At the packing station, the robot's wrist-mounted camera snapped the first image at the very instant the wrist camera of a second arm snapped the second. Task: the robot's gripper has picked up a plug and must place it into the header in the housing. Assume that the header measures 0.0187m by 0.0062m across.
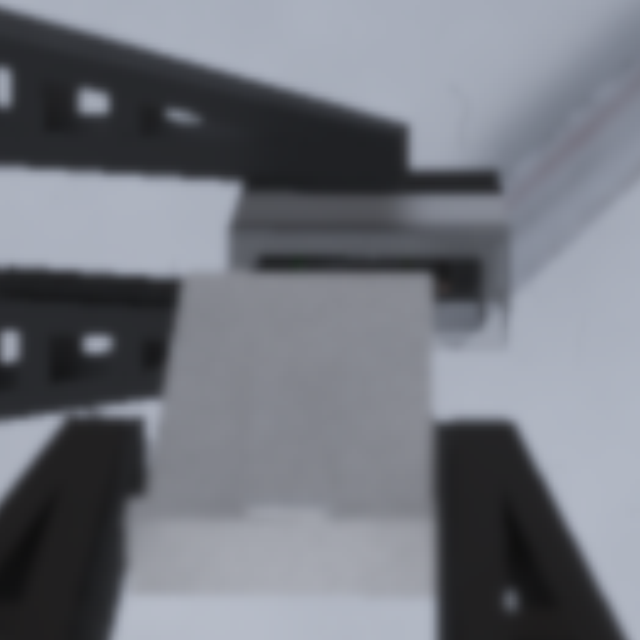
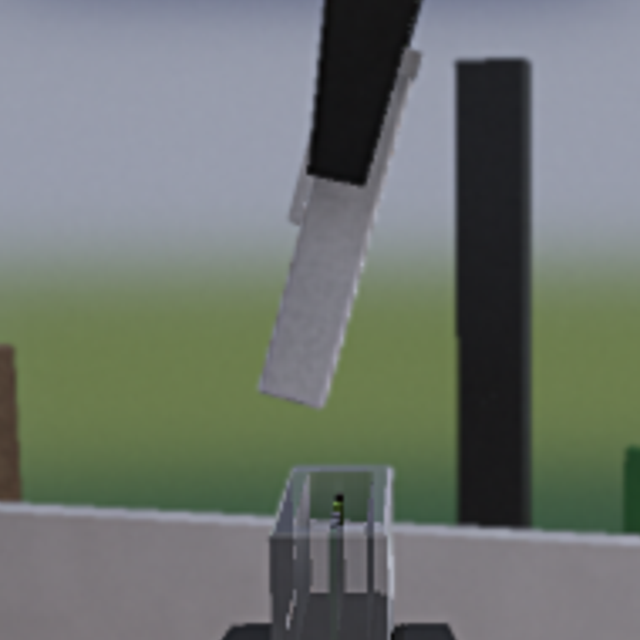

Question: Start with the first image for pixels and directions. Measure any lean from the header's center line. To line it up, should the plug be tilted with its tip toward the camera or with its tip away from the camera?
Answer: Tilt it 16° with its tip away from the camera.

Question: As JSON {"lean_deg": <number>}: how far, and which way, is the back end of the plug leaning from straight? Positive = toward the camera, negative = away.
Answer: {"lean_deg": -16}

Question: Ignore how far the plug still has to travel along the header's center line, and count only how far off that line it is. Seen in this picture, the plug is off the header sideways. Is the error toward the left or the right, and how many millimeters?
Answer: Toward the left, 4.5 mm

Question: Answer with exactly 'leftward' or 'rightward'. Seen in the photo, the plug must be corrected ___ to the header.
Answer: rightward

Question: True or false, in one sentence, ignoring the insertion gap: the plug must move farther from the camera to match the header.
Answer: True, it must move farther from the camera.

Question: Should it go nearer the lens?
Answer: No

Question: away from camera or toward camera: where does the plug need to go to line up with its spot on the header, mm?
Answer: away from camera, 2.3 mm
